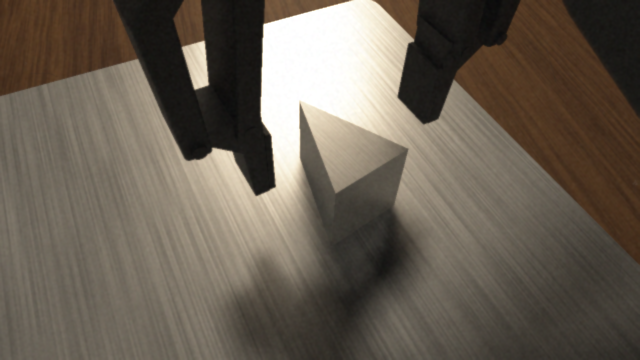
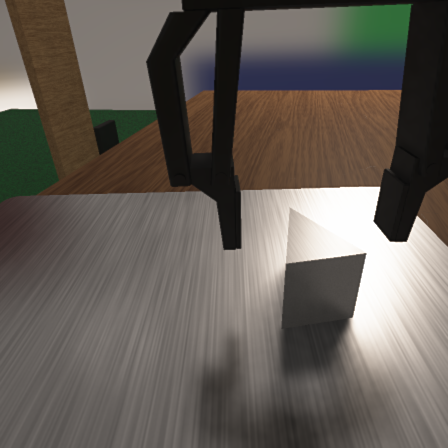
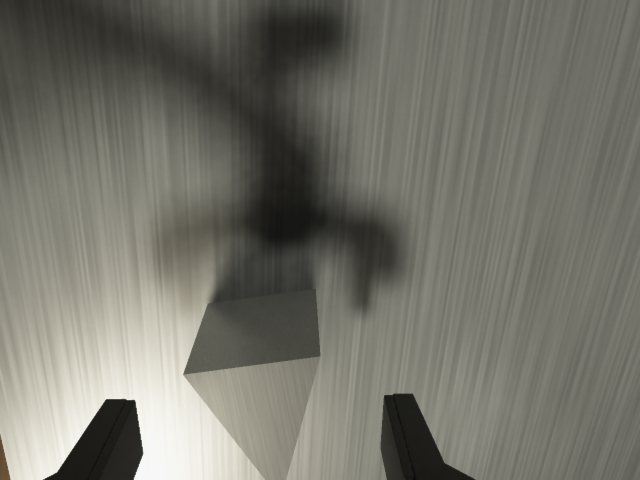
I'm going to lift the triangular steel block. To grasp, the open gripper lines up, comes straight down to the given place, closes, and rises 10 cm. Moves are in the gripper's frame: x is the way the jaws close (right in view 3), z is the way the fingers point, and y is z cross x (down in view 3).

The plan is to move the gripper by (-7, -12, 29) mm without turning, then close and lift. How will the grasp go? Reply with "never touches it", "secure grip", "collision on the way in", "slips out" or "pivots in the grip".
secure grip

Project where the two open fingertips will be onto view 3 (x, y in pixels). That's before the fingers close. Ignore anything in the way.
(141, 327) and (347, 325)
